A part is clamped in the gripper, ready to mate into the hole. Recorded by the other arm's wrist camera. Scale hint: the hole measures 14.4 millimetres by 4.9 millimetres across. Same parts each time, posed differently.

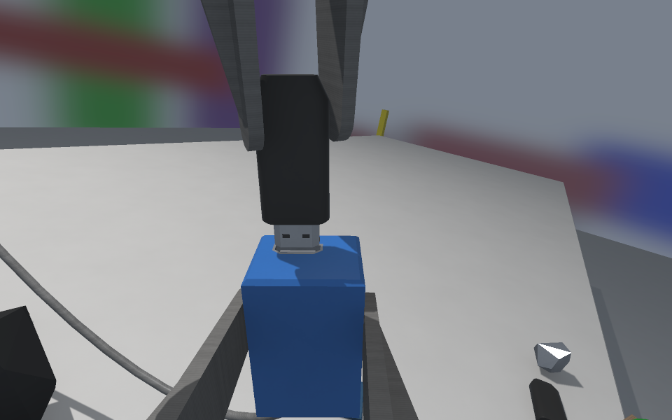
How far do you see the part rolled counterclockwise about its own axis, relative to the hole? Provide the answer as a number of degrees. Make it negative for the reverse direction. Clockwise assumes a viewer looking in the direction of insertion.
0
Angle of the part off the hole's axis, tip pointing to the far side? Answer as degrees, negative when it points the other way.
0
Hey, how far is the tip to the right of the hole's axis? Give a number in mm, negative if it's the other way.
0.0
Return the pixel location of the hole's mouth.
[297, 248]
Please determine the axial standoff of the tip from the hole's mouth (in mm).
1.5

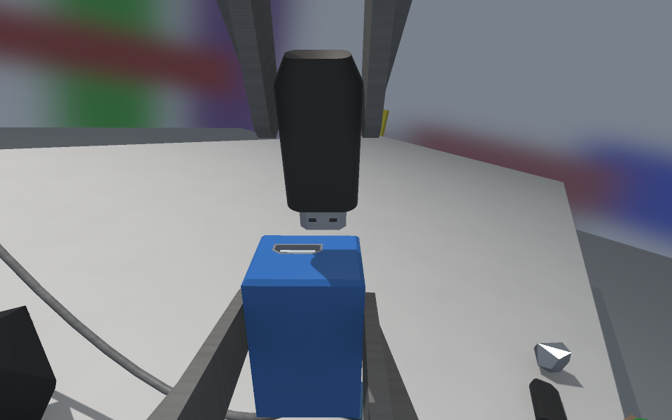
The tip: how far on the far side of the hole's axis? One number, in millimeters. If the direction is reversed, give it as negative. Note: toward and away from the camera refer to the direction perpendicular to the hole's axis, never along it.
-0.7
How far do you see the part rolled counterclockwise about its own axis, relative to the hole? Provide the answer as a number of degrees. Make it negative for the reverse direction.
0
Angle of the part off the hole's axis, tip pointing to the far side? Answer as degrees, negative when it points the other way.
16
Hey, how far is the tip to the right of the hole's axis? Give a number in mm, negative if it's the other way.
8.3
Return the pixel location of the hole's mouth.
[297, 248]
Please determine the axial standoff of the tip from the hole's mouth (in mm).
8.3

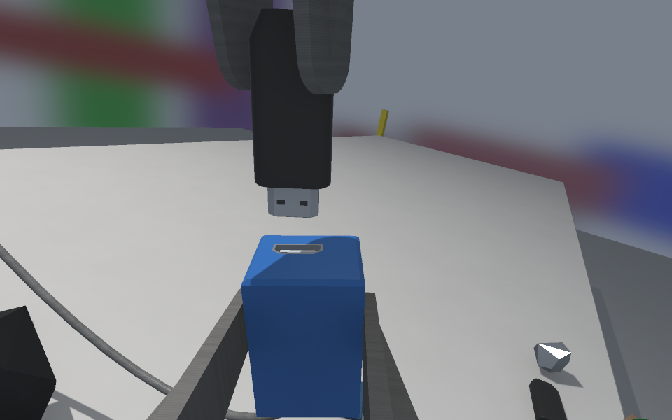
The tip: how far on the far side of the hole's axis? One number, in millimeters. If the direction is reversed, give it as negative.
-7.5
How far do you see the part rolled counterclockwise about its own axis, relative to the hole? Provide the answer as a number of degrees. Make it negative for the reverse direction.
-1
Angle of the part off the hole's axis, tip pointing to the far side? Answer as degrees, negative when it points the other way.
-3
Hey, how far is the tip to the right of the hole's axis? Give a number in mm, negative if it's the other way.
-0.8
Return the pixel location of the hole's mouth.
[297, 248]
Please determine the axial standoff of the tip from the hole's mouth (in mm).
15.3

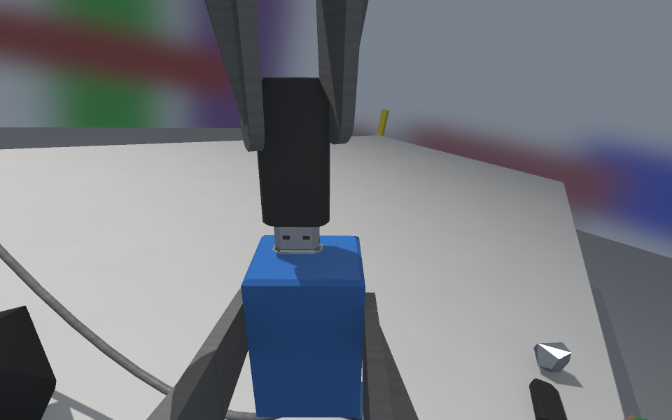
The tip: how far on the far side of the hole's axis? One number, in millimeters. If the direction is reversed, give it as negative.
0.2
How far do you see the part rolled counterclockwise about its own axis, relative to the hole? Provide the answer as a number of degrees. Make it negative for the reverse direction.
0
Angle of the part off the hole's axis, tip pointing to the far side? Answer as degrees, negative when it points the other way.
0
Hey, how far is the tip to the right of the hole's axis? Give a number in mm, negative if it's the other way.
0.0
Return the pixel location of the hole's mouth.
[297, 248]
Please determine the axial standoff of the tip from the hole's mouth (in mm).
0.8

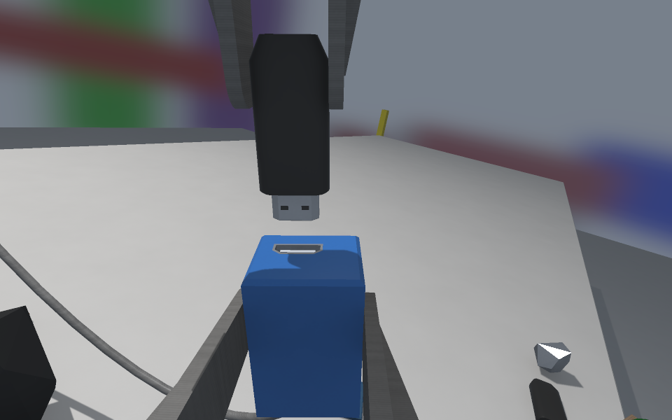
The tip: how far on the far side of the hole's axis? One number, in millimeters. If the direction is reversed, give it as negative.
0.0
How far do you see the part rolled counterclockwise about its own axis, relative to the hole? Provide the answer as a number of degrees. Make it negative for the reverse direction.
0
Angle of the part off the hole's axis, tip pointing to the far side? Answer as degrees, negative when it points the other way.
0
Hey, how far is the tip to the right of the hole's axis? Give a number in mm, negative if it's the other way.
0.0
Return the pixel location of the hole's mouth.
[297, 248]
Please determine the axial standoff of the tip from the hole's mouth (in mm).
10.8
